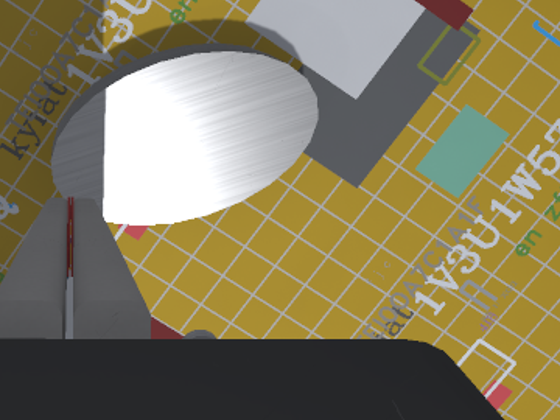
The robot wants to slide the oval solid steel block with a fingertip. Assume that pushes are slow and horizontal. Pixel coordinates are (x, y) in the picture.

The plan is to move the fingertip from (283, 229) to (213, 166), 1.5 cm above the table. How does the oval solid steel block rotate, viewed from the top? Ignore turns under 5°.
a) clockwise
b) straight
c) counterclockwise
b
